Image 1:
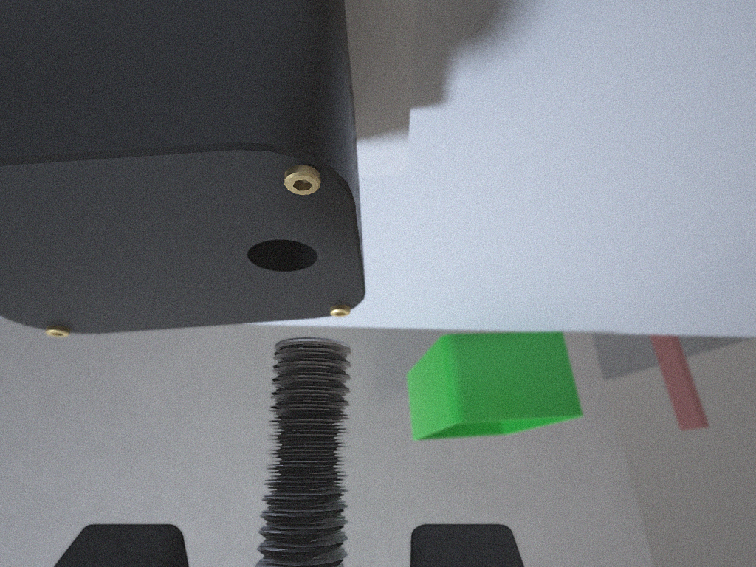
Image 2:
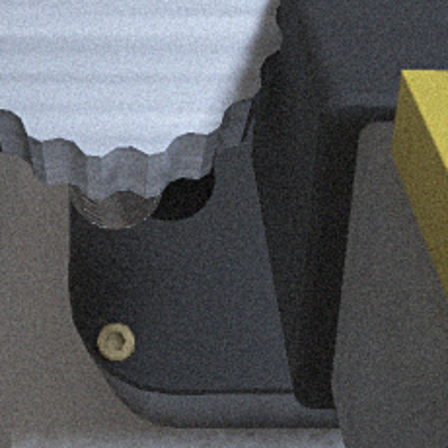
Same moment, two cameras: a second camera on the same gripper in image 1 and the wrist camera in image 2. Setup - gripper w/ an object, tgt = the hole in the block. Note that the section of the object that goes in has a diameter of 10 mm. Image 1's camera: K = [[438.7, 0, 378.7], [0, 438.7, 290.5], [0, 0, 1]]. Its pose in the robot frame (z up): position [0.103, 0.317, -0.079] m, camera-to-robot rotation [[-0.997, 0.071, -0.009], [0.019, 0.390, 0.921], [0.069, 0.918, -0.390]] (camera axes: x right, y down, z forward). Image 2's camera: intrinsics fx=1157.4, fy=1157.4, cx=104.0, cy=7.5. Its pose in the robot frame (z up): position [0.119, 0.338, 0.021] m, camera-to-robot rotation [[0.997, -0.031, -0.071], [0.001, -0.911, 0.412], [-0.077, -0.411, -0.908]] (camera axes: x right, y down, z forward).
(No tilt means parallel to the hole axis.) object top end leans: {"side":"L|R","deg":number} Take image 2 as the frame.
{"side":"R","deg":4.4}

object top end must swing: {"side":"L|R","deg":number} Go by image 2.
{"side":"L","deg":4.4}

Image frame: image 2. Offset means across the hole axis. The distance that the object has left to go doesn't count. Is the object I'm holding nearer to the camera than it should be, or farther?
It's nearer than it should be.

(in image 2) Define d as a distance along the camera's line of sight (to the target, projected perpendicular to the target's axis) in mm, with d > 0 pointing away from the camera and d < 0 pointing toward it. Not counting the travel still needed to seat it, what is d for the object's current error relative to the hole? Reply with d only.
-4.4

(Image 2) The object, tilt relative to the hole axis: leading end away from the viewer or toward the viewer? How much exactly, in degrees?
toward, 2.3°

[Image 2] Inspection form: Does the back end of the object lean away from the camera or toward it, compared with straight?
The back end leans 2.3° away from the camera.

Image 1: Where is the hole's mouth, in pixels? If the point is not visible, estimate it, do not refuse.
[282, 256]

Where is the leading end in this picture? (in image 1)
[313, 345]

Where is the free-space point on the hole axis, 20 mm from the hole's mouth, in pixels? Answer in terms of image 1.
[280, 389]

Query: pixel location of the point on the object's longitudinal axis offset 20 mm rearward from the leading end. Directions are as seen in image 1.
[304, 522]

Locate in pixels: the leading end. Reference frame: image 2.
[116, 184]

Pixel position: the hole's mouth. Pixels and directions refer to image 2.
[170, 177]

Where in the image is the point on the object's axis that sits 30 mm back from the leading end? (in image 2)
[116, 62]

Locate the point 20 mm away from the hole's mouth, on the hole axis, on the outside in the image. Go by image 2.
[165, 122]

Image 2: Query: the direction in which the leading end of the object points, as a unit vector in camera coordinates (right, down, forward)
[0.01, 0.46, 0.89]

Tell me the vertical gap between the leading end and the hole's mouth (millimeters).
15.9 mm

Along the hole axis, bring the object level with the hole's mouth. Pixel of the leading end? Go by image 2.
[125, 222]

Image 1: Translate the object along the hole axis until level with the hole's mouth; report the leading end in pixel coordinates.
[312, 237]

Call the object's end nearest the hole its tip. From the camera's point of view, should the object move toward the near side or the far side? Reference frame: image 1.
Toward the far side.

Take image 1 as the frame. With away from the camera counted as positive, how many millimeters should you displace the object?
6.1 mm
